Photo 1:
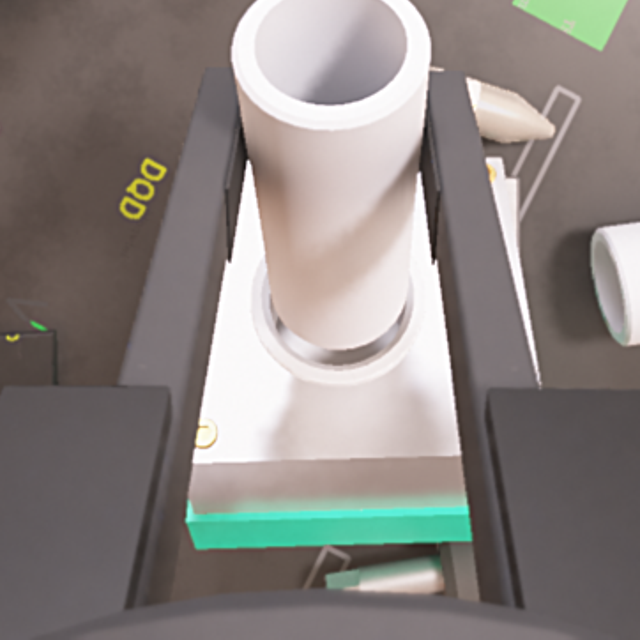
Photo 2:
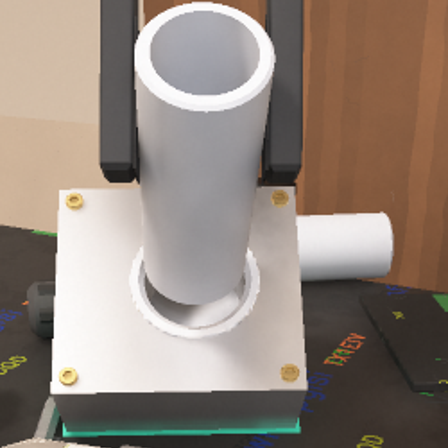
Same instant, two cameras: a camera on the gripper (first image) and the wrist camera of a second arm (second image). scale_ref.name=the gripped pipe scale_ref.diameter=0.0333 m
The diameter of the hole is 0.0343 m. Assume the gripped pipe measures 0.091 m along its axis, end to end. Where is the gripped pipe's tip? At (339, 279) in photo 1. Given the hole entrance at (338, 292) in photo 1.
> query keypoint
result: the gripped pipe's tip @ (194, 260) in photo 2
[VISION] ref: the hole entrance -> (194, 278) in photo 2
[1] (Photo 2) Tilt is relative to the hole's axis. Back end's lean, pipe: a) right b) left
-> a
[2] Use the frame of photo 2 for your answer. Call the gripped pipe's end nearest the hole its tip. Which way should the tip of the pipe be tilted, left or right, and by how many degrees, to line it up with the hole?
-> Right, 2 degrees
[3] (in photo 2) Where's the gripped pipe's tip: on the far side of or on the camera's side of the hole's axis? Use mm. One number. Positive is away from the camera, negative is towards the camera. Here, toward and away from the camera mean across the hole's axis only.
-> +1.3
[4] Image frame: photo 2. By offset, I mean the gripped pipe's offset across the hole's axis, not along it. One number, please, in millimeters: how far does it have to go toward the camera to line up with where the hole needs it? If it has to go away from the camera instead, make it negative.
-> +1.3 mm
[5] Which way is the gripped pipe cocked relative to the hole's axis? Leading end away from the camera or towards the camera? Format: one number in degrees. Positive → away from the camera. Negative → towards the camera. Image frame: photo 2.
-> -2
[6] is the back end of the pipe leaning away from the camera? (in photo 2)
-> yes
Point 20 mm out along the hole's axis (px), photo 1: (339, 252)
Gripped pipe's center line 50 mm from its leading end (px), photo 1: (335, 169)
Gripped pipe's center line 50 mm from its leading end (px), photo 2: (199, 163)
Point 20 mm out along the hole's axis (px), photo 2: (194, 247)
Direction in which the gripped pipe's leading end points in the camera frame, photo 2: [-0.03, 0.38, 0.92]
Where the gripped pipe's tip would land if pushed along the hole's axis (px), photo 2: (194, 274)
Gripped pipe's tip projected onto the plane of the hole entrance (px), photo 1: (338, 297)
